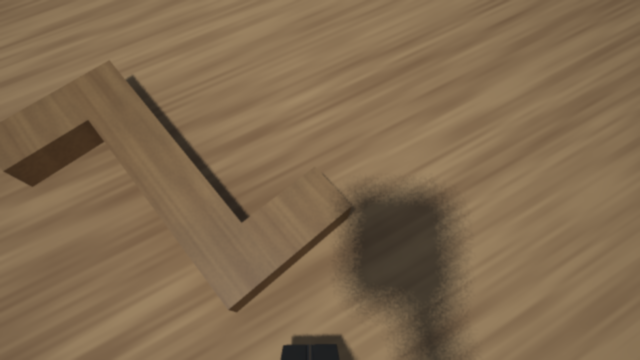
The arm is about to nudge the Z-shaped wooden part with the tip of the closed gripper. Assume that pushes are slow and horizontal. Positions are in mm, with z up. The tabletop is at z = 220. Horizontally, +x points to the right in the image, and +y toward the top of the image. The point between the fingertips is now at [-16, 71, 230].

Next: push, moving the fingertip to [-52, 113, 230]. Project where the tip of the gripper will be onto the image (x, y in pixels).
[212, 228]

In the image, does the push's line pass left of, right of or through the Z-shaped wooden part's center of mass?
Through it

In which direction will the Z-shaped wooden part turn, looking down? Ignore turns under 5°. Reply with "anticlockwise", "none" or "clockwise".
none

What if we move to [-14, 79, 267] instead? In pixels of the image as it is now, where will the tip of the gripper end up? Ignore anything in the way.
[321, 328]
